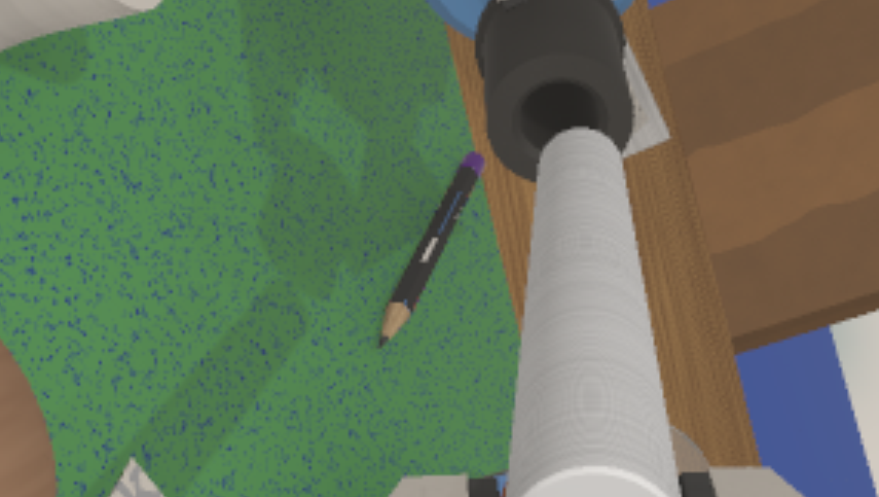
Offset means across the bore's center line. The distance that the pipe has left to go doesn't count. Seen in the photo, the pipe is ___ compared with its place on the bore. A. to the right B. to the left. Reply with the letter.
A

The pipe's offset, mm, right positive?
2.2 mm

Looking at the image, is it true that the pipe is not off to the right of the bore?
No

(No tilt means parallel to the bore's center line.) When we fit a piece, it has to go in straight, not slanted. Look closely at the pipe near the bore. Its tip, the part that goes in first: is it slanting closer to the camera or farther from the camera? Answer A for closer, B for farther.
B

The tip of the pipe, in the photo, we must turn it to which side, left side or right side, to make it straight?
left

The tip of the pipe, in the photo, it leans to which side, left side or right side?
right

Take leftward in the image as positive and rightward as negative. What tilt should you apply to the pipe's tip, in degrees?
2°
